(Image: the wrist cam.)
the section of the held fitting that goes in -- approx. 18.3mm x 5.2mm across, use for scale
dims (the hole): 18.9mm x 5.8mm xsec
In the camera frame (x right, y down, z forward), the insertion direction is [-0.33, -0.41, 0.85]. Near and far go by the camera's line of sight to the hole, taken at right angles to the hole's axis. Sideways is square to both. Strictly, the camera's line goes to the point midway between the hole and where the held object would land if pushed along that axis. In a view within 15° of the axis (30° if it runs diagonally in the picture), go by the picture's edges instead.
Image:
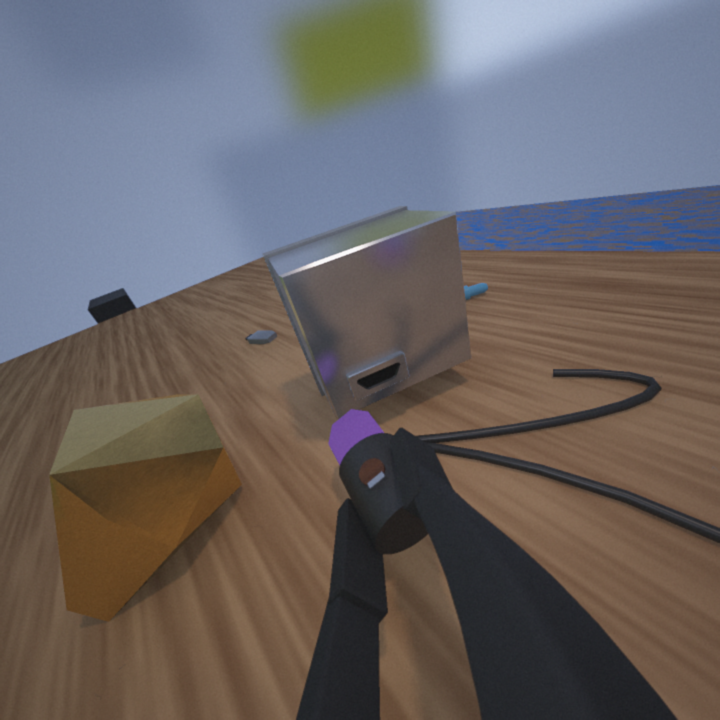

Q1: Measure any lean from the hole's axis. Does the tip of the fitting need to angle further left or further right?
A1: Further right
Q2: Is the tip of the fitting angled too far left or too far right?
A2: Too far left
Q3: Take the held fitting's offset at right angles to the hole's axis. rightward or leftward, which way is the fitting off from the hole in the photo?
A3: leftward
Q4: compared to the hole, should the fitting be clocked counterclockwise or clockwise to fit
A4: clockwise
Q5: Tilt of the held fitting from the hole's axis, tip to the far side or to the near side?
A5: Near side
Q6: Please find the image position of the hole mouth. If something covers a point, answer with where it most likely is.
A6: (380, 377)
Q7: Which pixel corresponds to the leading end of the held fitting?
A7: (343, 418)
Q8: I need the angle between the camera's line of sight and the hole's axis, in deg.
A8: 36.3°
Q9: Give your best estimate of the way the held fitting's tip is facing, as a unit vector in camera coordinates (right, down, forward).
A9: [-0.42, -0.44, 0.79]
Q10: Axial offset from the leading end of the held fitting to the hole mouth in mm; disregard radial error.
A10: 11.7 mm
